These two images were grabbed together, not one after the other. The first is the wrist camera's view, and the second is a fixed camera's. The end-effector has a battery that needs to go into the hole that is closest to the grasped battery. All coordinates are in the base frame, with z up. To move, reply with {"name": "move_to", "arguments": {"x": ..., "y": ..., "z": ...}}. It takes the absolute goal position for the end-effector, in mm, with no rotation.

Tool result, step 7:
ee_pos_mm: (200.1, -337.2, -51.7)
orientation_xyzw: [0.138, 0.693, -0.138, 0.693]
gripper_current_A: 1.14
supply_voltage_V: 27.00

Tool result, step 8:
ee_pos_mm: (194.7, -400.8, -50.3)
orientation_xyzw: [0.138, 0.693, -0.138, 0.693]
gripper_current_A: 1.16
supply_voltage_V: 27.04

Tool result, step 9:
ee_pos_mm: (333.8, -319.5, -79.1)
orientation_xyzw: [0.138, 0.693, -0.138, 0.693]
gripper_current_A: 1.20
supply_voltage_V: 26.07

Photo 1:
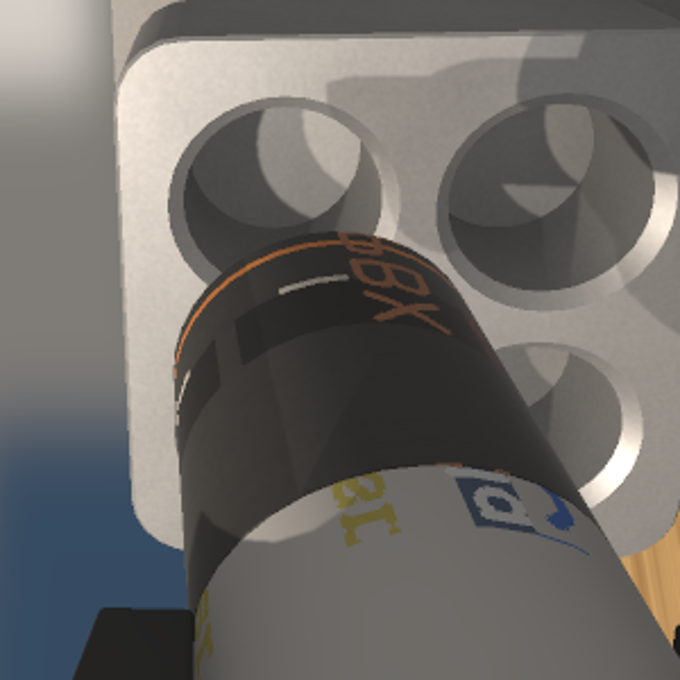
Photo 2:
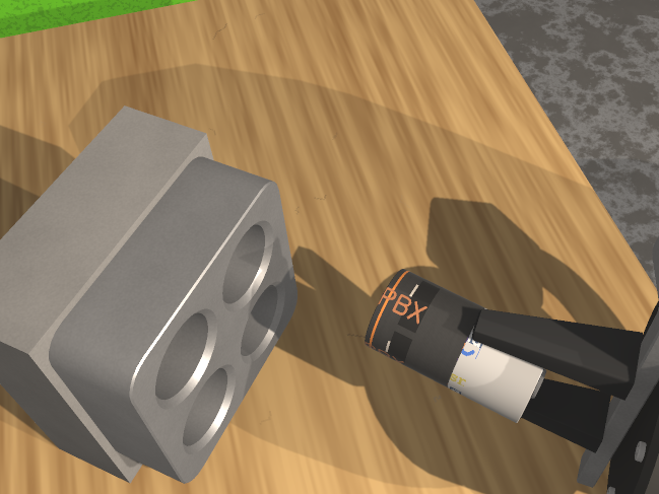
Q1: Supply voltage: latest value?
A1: 26.07 V
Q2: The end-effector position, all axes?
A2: (333.8, -319.5, -79.1)
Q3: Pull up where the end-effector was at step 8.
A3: (194.7, -400.8, -50.3)
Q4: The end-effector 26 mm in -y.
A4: {"name": "move_to", "arguments": {"x": 333.8, "y": -345.5, "z": -79.1}}
